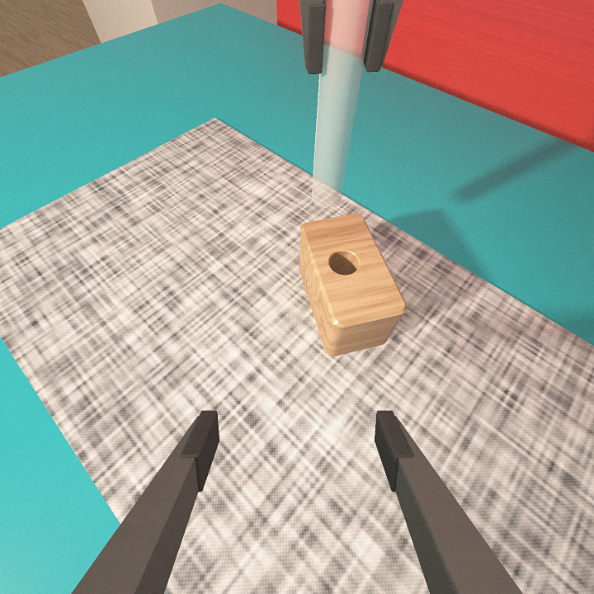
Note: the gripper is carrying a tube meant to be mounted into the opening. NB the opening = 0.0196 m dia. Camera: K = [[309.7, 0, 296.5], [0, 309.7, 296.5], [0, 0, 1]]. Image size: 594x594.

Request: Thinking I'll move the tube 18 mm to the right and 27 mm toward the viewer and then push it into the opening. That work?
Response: Yes. It's already straight, so go ahead.
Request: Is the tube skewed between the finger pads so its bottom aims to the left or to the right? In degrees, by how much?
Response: Left, 1 deg
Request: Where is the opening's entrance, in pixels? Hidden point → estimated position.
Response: [344, 262]
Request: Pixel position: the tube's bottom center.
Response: [326, 199]
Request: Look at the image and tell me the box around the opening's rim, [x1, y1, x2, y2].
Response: [329, 250, 359, 274]
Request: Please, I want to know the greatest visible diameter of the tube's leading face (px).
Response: 26 px
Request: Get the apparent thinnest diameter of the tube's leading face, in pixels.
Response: 18 px
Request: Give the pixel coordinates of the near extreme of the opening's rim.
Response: [342, 274]
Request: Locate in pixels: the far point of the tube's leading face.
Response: [327, 190]
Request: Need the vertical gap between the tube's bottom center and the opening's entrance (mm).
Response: 26 mm
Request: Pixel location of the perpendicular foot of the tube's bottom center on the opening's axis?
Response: [350, 234]
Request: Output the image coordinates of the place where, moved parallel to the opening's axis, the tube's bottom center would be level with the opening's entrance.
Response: [322, 228]
